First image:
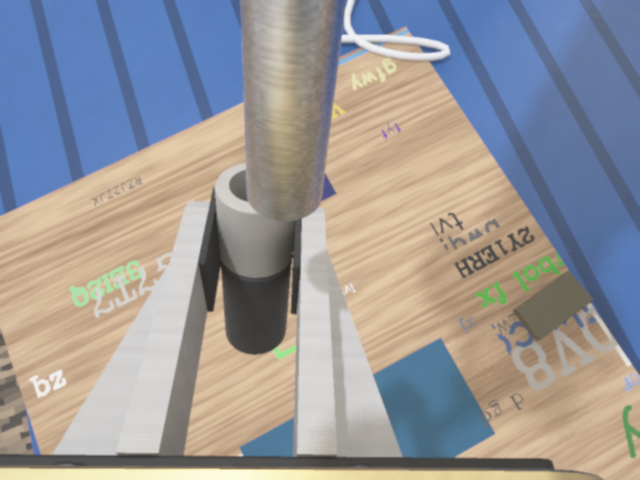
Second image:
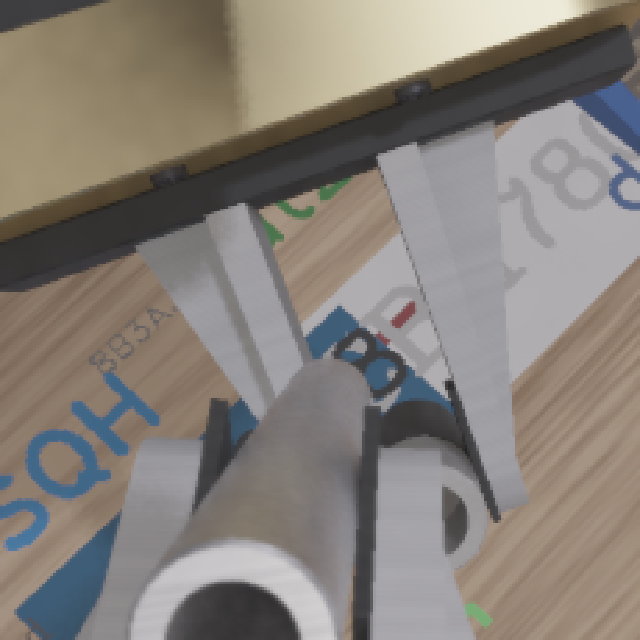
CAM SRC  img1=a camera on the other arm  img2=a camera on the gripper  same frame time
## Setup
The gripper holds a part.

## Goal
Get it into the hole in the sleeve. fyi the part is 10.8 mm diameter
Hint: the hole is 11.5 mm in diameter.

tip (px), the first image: x=284, y=194
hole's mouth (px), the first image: x=257, y=185
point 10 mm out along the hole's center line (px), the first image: x=257, y=144
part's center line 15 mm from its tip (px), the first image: x=288, y=103
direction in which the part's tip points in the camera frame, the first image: [-0.10, 0.67, 0.73]
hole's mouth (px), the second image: x=429, y=522
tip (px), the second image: x=328, y=400
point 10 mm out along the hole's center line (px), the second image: x=432, y=542
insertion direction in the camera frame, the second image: [-0.06, -0.26, 0.96]
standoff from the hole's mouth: 17.9 mm
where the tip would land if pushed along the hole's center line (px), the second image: x=333, y=377
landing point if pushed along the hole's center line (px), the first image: x=279, y=275
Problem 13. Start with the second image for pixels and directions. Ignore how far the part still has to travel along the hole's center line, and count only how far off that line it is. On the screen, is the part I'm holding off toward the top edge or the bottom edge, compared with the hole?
top
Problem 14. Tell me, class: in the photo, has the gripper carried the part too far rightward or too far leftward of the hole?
It has carried it too far leftward.
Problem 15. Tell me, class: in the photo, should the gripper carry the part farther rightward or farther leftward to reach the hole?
It should carry it farther rightward.
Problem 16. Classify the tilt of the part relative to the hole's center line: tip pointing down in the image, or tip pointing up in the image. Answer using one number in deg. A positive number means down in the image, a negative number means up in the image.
4
